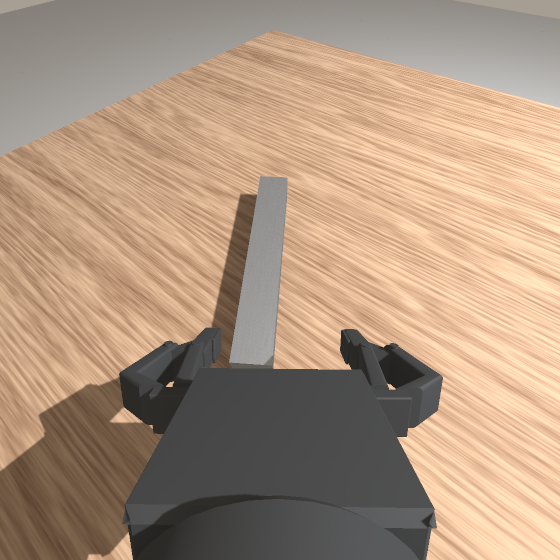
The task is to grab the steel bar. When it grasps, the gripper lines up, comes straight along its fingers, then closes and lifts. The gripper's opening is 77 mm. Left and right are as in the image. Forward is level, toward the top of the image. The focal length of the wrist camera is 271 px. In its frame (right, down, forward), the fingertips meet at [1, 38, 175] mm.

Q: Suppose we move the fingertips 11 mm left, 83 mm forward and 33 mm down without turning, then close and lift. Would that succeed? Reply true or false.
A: false

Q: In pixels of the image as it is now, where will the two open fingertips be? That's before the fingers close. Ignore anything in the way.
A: [226, 263] and [310, 264]

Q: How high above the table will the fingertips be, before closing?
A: 39 mm

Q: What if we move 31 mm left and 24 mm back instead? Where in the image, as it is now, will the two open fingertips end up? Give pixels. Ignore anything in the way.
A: [164, 377] and [293, 378]

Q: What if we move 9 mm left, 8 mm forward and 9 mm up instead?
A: [205, 322] and [327, 323]

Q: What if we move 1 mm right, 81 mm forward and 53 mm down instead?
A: [241, 277] and [321, 278]

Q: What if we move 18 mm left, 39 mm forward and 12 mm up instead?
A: [198, 278] and [310, 279]
